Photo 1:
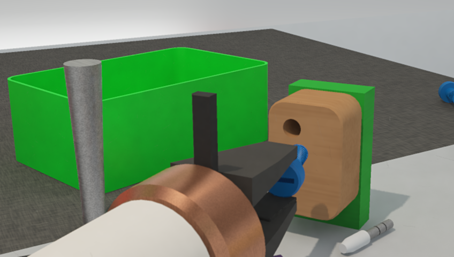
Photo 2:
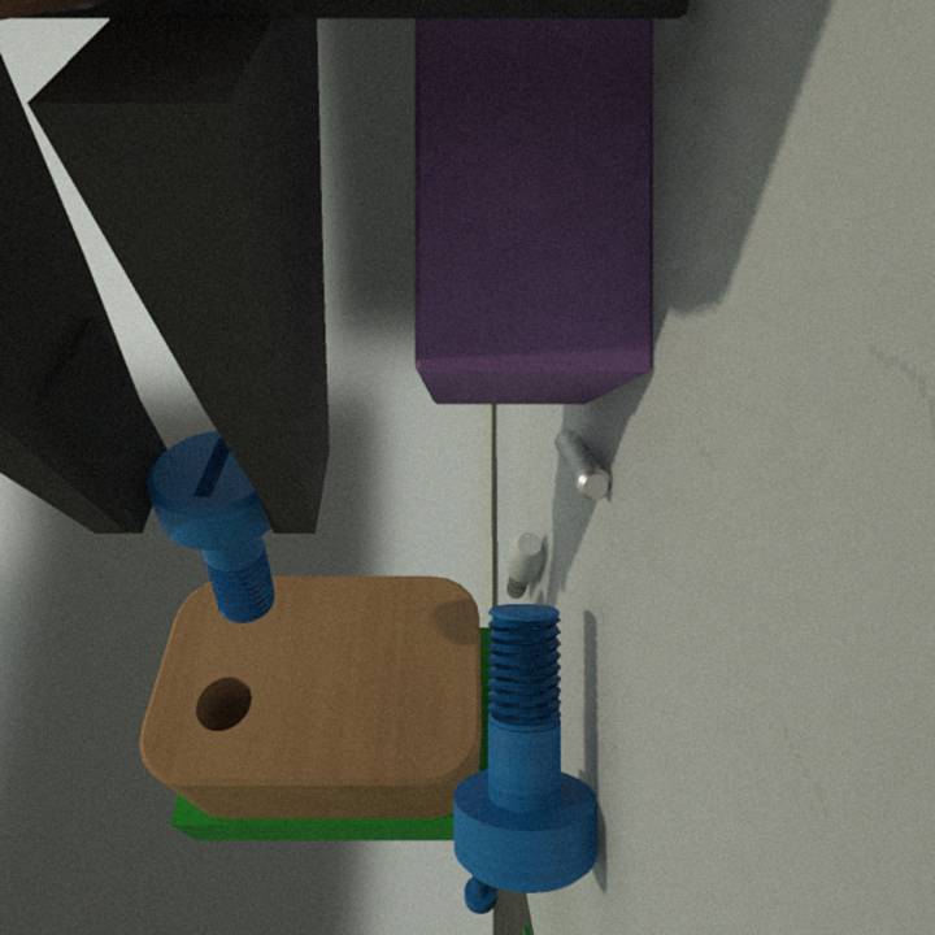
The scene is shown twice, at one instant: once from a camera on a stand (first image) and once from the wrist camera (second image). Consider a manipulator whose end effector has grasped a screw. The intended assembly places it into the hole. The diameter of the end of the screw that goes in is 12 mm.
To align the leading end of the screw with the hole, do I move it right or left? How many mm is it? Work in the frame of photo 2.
Left, 7.7 mm

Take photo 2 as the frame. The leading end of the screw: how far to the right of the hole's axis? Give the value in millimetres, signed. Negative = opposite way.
7.7

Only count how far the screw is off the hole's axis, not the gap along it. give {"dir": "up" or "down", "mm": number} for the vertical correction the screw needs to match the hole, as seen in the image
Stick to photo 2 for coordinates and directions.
{"dir": "down", "mm": 14.5}

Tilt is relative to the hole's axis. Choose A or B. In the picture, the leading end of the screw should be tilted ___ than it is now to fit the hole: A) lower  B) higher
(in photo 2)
B

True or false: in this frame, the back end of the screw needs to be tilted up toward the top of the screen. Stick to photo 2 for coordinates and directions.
False

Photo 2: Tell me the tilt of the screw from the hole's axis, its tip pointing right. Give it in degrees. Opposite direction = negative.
-4

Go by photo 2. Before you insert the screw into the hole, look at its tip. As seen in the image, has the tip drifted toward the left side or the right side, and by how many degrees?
The left side, 4 degrees
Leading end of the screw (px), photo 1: [298, 153]
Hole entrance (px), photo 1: [291, 128]
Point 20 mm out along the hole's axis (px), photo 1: [277, 136]
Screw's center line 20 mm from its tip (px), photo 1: [289, 166]
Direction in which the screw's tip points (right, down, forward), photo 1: [0.35, -0.34, 0.87]
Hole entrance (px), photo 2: [224, 703]
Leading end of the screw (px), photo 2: [247, 601]
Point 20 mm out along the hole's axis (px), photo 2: [195, 668]
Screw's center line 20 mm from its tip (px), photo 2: [232, 539]
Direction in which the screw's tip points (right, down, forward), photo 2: [-0.07, 0.75, 0.66]
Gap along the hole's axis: 21.0 mm
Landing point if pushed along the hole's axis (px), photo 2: [269, 643]
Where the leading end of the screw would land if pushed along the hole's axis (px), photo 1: [313, 143]

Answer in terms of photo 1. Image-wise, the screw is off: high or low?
Low

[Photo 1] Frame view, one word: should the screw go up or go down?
up
